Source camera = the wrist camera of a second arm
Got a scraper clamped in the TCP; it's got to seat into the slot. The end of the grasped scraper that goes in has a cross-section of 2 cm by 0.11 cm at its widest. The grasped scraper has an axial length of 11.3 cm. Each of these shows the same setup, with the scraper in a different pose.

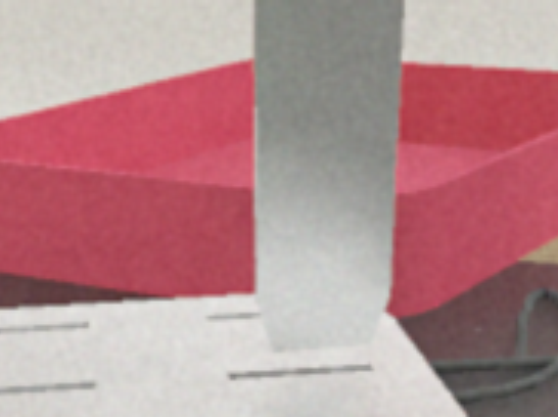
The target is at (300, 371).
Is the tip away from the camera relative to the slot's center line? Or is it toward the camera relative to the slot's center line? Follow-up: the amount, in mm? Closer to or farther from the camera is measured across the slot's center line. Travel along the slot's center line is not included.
away, 2 mm

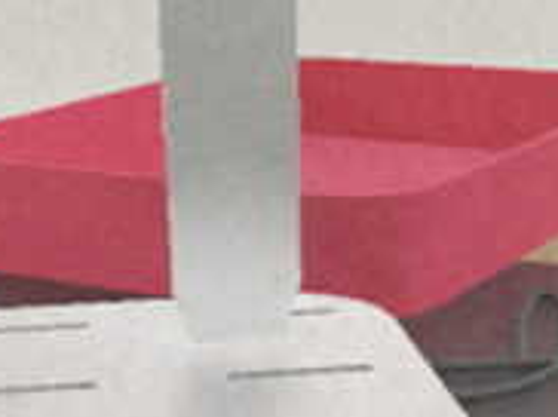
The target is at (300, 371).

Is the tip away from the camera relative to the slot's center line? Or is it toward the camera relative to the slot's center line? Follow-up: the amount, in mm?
away, 13 mm

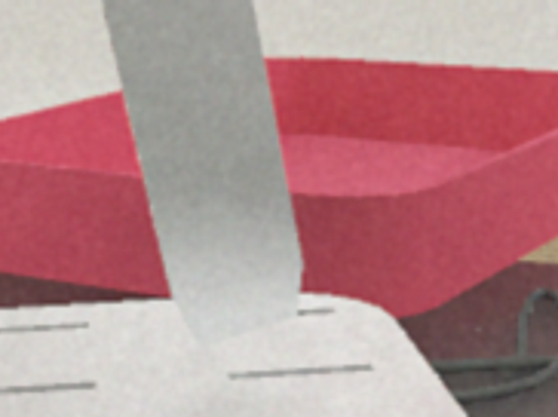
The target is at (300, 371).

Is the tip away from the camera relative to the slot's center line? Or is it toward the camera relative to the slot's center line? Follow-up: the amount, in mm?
away, 2 mm

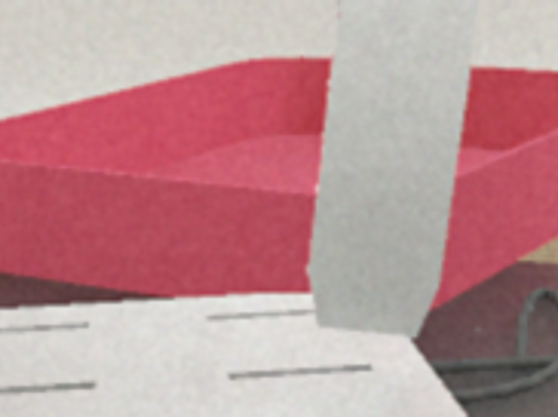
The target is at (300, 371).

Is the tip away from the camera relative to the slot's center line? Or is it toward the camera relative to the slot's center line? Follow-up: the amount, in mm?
away, 7 mm
